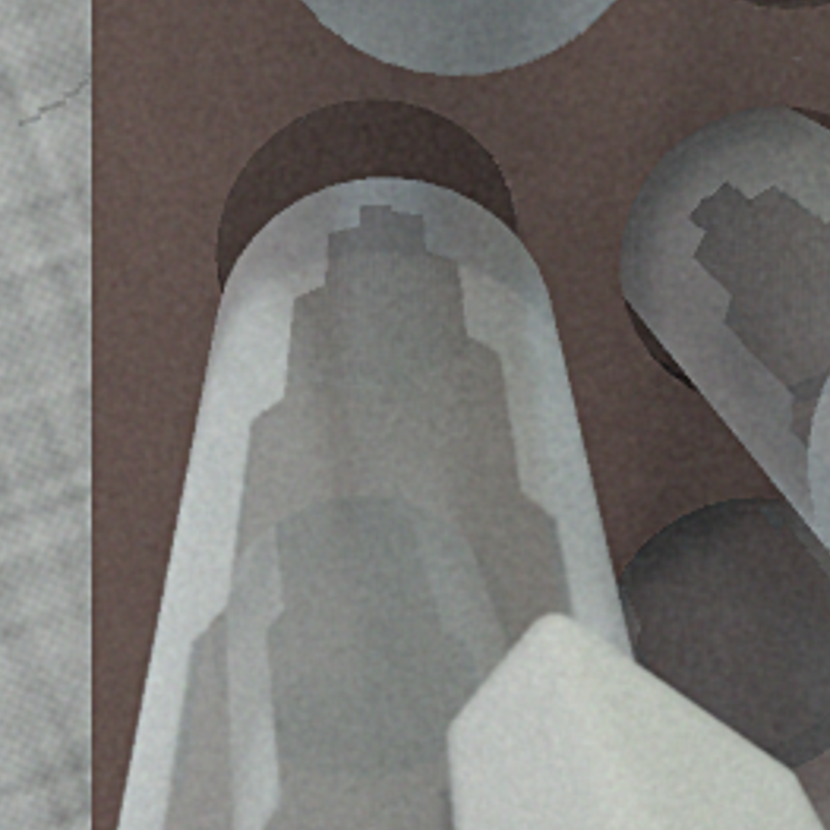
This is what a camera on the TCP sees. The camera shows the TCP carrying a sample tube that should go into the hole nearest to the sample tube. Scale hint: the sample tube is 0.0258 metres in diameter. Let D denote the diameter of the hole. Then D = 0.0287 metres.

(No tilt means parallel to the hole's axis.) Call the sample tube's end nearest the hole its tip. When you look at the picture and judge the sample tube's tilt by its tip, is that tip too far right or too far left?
The tip is too far right.

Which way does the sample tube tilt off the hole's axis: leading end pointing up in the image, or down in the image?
up

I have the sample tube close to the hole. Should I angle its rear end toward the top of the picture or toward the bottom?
Top

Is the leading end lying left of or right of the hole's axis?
left

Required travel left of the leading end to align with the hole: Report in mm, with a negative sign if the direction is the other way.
-1.8

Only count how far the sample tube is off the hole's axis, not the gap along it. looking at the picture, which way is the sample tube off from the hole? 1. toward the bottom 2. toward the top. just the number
2

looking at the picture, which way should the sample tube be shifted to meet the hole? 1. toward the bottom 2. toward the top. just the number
1

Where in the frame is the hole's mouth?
(371, 253)

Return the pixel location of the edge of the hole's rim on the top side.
(371, 99)

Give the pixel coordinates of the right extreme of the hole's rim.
(525, 252)

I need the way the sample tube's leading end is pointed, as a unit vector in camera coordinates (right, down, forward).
[0.00, -0.32, 0.95]

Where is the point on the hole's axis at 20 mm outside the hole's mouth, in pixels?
(387, 297)

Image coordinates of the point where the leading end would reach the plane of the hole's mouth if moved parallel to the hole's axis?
(352, 240)

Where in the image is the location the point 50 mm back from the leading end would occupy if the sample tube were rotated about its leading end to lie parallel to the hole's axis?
(447, 526)

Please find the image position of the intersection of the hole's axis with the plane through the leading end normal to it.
(408, 355)
